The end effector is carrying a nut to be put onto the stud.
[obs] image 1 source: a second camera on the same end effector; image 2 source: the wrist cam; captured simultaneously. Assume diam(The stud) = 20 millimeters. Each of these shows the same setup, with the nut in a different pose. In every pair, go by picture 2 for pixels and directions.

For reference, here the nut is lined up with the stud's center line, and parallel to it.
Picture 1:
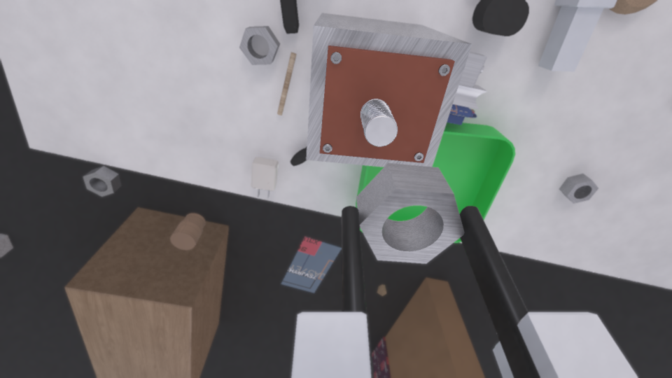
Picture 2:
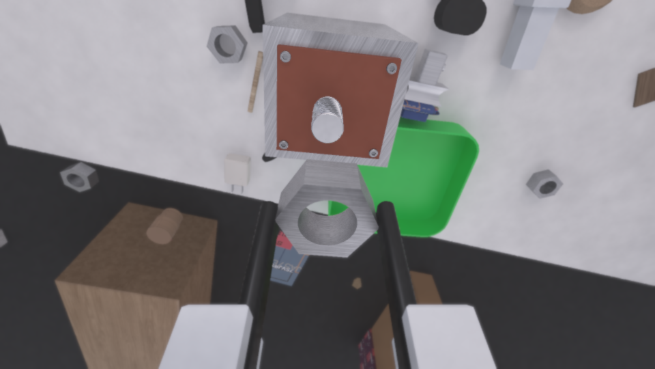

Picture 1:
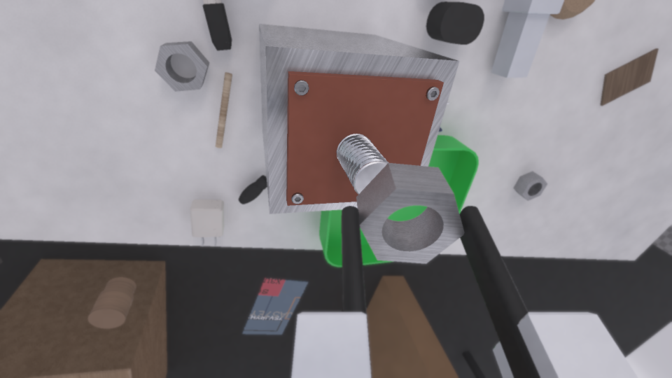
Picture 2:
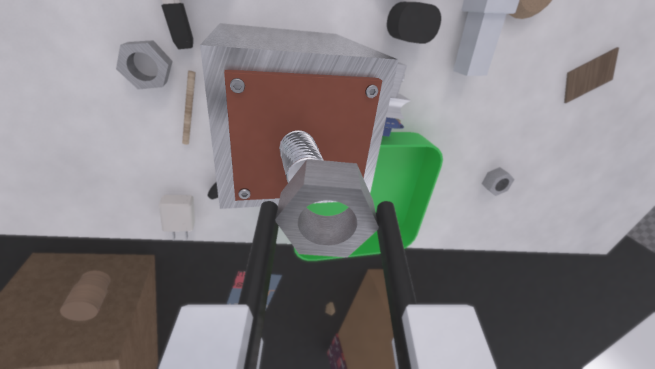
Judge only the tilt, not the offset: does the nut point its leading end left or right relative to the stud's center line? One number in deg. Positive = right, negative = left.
13.2
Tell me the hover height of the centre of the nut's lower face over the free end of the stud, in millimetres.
20 mm

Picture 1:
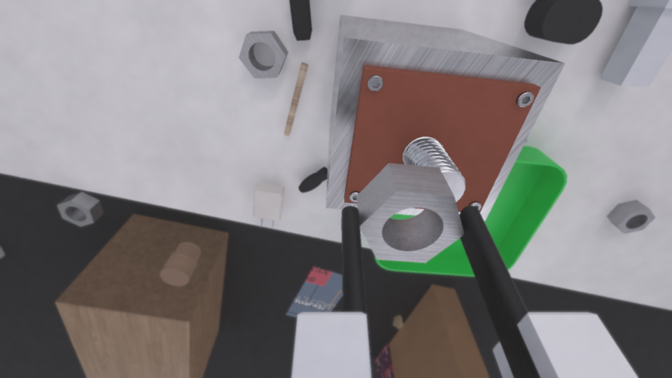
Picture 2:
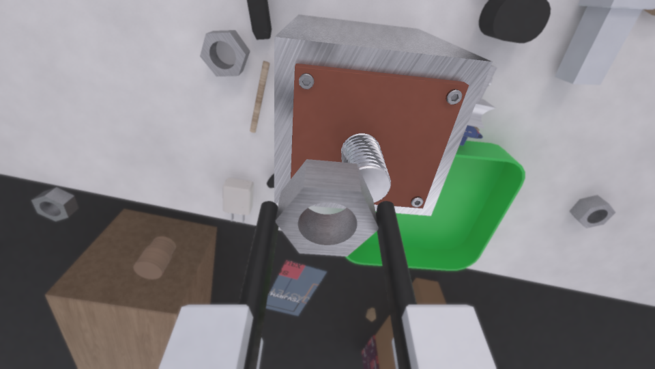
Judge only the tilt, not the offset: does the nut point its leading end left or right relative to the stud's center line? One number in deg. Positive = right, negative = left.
0.2
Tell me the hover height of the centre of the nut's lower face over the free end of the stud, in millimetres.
6 mm

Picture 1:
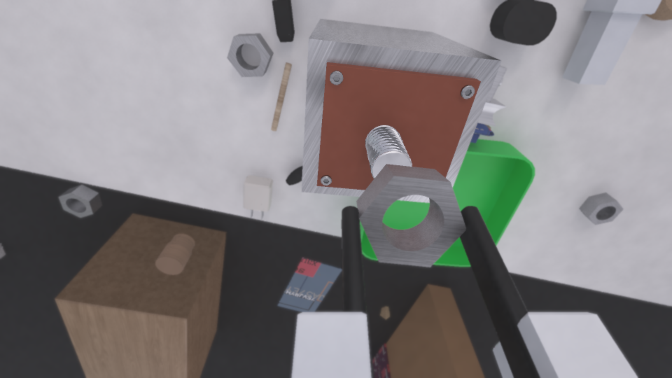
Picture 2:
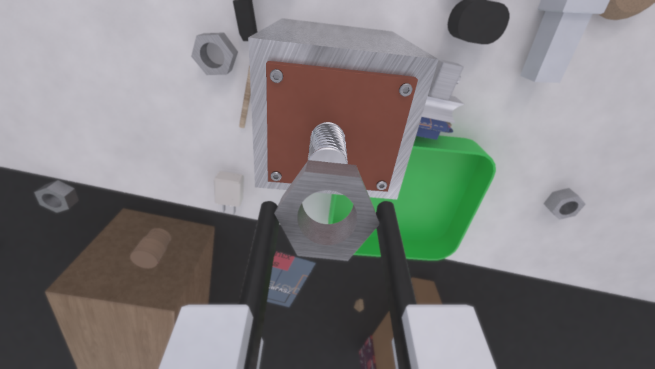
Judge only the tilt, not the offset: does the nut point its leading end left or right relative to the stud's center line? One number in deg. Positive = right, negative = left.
0.7
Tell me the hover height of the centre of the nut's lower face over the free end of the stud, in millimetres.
28 mm

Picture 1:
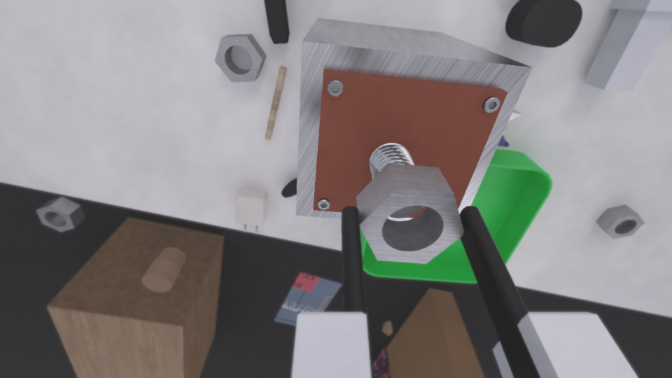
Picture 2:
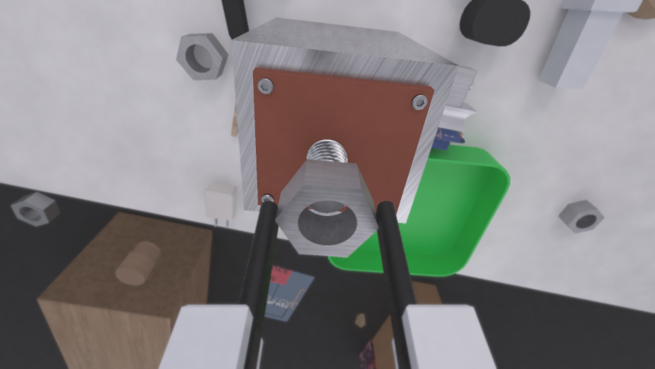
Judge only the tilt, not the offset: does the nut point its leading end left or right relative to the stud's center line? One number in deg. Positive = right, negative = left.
0.0
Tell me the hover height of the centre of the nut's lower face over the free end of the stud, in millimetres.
0 mm

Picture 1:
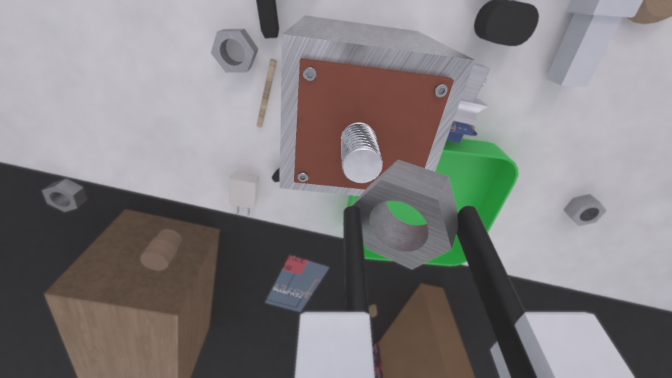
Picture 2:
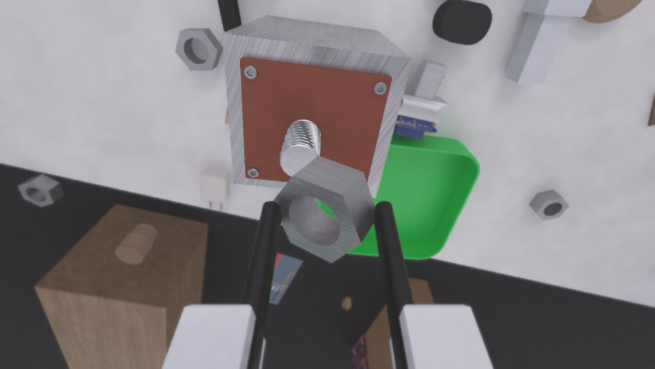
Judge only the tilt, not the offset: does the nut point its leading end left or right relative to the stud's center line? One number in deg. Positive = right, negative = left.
28.5
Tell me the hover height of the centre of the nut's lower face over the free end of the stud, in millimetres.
30 mm
